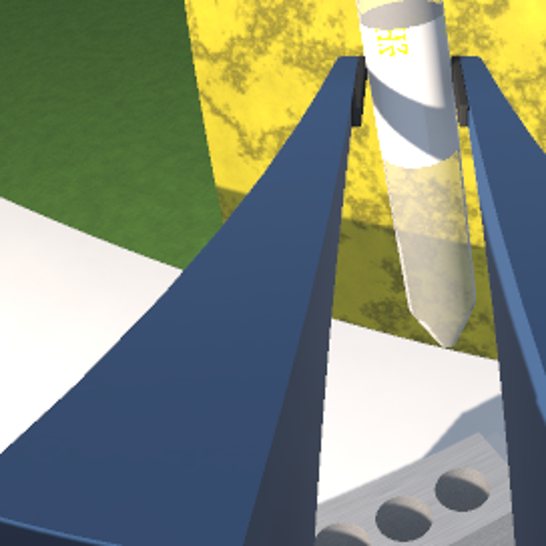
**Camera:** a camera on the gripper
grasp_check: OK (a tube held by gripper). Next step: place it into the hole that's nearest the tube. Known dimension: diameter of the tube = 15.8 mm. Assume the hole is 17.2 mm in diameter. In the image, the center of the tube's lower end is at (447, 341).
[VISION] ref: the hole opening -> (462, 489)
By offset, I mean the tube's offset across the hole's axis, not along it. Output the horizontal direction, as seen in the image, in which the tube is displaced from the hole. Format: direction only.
left

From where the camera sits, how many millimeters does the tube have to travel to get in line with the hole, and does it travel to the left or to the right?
4.8 mm, to the right

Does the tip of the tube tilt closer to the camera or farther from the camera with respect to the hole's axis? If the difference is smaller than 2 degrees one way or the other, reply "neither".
neither

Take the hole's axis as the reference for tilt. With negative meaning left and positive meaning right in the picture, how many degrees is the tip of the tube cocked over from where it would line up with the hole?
5.4°

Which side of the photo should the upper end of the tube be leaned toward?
The right.
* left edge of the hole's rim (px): (434, 489)
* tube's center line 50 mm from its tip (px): (424, 174)
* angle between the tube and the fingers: 90.0 degrees
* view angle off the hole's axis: 31.9 degrees
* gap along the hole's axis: 70.0 mm
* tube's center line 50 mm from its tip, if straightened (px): (447, 172)
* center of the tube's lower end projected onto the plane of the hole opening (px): (447, 489)
